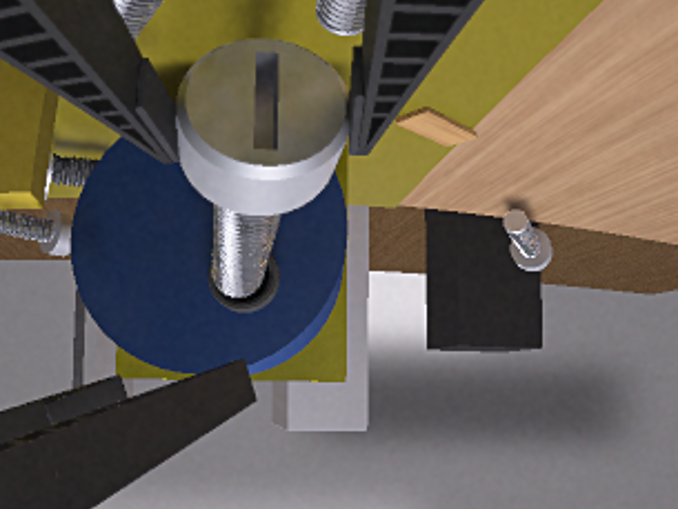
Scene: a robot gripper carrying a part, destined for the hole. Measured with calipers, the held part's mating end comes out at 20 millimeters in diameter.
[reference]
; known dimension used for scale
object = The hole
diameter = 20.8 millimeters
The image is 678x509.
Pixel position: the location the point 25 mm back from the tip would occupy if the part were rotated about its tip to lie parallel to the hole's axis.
(227, 260)

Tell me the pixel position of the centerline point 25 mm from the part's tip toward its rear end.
(241, 249)

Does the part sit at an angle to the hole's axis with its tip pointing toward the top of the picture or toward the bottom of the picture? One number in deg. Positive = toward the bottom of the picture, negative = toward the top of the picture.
+9

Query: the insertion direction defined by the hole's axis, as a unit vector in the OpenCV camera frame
[0.00, 0.04, 1.00]

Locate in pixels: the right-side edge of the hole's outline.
(269, 274)

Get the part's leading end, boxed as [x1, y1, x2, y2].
[214, 251, 261, 296]

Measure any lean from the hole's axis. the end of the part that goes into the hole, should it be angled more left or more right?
right

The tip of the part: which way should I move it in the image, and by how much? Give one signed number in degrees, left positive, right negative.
-11°

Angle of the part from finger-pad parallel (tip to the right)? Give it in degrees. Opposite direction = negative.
-11

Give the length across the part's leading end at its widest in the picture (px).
47

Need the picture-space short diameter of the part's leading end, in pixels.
44

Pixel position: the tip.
(238, 273)

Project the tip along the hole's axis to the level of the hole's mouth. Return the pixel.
(239, 275)

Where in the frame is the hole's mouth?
(242, 274)

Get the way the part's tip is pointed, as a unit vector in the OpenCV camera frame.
[-0.19, 0.19, 0.96]

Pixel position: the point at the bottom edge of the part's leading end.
(237, 296)

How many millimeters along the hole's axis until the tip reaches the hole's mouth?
Hard to tell from nearly end-on: roughly 0 to 24 mm. A side view would help.
